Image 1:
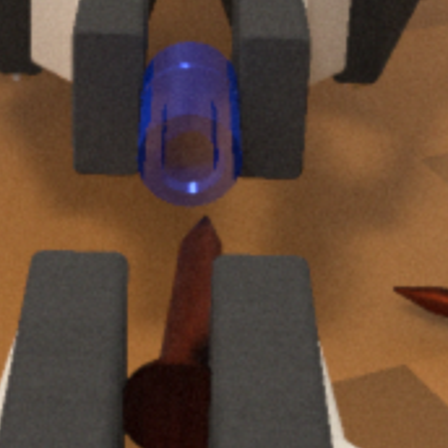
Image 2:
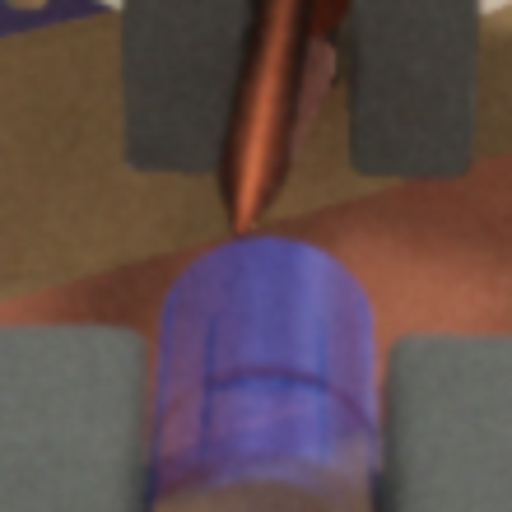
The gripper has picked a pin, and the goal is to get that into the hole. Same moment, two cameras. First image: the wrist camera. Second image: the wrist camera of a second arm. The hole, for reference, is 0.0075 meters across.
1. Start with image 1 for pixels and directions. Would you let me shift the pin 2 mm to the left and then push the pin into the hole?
No. Tilt the pin's tail end 5° to the right and 3° away from the viewer, pivoting on its tip. Then make that move, and push it straight in.
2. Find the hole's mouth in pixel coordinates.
[189, 161]
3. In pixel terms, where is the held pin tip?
[206, 217]
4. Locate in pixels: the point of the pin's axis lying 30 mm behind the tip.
[184, 356]
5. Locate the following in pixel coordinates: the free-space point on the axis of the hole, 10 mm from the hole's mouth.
[189, 200]
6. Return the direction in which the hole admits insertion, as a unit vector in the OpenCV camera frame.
[-0.03, -0.42, 0.91]
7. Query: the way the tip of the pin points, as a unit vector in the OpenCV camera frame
[0.05, -0.38, 0.93]
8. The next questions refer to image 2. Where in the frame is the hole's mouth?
[266, 330]
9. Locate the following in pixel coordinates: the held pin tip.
[239, 236]
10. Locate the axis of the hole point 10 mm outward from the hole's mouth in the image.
[268, 250]
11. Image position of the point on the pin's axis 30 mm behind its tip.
[278, 30]
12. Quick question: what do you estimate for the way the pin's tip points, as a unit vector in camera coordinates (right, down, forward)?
[-0.08, 0.46, -0.88]
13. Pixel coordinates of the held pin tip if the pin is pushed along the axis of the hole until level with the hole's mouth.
[234, 338]
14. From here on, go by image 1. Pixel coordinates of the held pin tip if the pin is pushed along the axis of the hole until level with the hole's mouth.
[205, 166]
